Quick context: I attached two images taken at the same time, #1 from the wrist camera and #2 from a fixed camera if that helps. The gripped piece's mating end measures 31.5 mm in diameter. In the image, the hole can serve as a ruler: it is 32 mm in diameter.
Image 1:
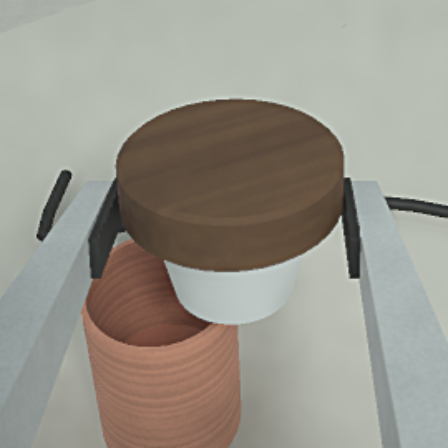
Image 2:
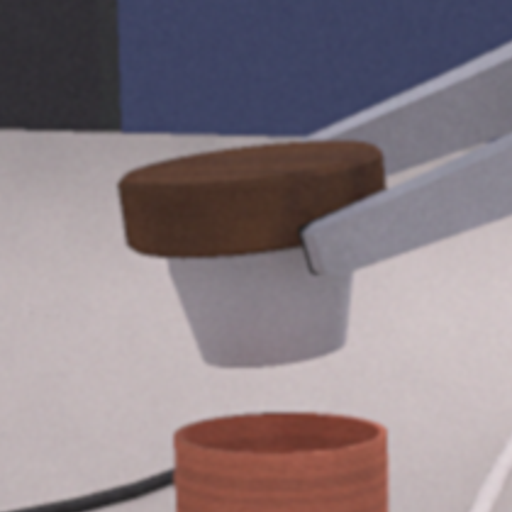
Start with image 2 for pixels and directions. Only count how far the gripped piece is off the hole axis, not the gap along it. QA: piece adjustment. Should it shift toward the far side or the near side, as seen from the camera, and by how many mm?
Near side, 19.3 mm

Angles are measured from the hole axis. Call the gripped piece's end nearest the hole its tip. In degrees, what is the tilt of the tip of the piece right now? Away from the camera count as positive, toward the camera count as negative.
+3°

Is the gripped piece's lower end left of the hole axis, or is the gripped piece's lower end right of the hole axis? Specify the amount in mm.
left, 0.8 mm

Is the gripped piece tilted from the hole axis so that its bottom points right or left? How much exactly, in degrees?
right, 6°
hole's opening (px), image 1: (158,288)
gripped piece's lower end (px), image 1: (234,282)
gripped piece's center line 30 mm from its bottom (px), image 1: (230,161)
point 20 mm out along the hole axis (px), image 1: (150,222)
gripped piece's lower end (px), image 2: (274,350)
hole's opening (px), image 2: (281,432)
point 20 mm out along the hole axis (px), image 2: (278,309)
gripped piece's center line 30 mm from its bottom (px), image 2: (251,174)
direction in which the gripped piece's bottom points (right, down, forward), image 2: [0.11, 0.96, 0.27]
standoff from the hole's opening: 10.3 mm
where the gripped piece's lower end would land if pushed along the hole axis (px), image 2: (275,409)
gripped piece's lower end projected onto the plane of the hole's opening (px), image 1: (236,316)

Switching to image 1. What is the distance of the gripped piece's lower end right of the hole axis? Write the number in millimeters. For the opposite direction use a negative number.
16.4

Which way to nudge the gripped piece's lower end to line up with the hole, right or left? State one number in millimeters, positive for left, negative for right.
16.4

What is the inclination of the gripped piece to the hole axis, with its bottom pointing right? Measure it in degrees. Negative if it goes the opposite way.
-1
